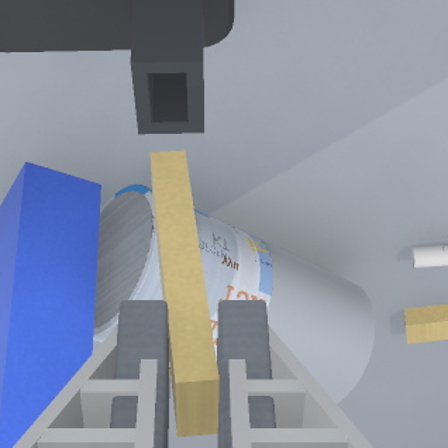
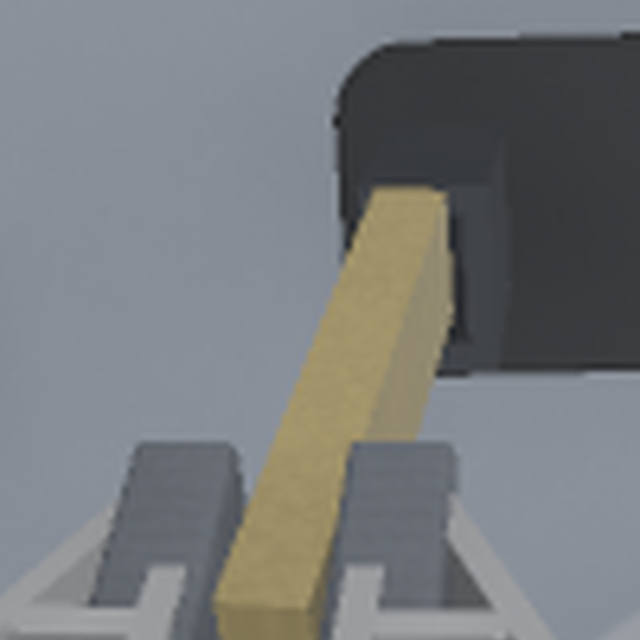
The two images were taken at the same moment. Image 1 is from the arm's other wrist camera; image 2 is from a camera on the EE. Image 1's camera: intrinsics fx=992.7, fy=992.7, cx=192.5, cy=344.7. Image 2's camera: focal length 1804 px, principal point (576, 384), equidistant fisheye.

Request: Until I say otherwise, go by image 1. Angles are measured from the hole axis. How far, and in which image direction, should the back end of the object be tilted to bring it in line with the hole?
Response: 4.9° to the left
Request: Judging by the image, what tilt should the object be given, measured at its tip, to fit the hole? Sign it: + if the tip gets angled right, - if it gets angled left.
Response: 4.9°
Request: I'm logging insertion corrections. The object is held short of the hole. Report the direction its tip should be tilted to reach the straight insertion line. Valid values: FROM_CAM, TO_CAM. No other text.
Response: TO_CAM
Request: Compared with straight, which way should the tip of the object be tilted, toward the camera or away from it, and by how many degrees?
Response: Toward the camera, 14.6°
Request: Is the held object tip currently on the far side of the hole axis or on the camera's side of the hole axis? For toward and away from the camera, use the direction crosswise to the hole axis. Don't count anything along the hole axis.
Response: Far side
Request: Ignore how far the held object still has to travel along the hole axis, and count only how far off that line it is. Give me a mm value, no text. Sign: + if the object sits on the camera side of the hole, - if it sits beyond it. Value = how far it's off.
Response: -5
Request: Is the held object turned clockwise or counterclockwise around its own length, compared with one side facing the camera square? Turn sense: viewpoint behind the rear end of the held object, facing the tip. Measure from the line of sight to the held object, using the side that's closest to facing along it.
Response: Clockwise
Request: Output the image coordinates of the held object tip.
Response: (168, 179)
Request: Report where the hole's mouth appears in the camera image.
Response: (169, 99)
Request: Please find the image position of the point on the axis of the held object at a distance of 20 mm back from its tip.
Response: (180, 273)
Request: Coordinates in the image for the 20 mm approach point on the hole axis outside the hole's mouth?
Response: (167, 212)
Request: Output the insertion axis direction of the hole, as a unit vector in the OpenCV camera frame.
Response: [0.00, -0.88, 0.48]
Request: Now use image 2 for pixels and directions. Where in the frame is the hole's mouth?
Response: (428, 282)
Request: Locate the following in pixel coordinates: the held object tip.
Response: (414, 251)
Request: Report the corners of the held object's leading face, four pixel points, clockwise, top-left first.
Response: (374, 189), (445, 190), (453, 312), (385, 309)
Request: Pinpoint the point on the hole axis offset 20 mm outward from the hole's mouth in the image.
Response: (402, 369)
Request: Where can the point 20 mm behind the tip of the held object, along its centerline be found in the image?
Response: (358, 416)
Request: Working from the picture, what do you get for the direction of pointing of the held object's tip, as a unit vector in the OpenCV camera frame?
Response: [0.10, -0.56, 0.82]
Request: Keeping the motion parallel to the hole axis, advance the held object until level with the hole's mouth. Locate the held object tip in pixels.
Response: (427, 214)
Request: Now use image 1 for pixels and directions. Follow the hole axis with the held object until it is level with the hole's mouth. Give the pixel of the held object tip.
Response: (169, 124)
